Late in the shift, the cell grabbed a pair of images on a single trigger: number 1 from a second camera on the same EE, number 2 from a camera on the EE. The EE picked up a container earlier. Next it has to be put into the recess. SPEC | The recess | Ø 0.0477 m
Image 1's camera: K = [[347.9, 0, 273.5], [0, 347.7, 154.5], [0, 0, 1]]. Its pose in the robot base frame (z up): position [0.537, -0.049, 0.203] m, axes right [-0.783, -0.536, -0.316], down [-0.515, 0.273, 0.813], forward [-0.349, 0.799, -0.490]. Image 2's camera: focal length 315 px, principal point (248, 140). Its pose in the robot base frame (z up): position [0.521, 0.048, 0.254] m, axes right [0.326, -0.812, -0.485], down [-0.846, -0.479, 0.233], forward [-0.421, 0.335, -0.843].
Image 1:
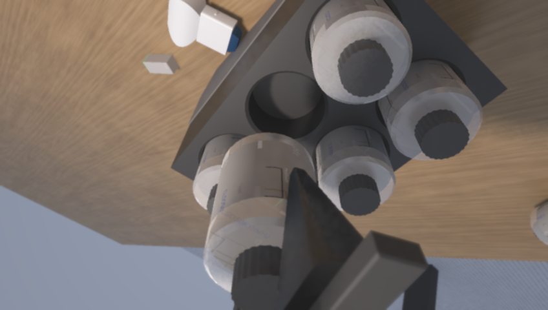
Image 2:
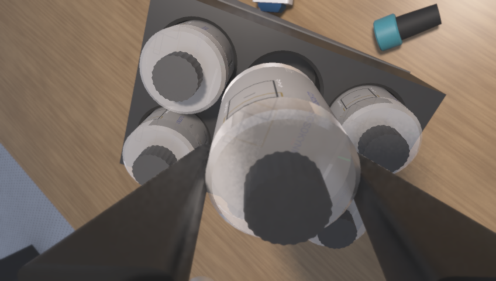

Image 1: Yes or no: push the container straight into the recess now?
No. Swing the container's back end 2.5° left and 3.7° away from the camera, pivoting on its leading end. Move the container 8.2 mm right and 4.3 mm toward the camera. Then slide it straight in.
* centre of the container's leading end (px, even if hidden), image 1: (267, 169)
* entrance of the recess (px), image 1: (286, 110)
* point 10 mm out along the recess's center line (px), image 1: (286, 118)
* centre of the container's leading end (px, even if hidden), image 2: (270, 112)
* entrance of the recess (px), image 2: (281, 93)
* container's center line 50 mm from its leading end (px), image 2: (280, 169)
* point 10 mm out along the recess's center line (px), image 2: (281, 98)
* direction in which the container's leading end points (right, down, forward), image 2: [0.00, -0.44, 0.90]
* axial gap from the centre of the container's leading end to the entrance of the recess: 53.2 mm
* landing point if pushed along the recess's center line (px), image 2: (271, 82)
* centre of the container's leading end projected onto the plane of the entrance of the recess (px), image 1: (272, 115)
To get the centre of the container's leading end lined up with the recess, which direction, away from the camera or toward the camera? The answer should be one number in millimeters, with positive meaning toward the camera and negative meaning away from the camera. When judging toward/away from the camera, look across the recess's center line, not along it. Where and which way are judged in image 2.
-7.0
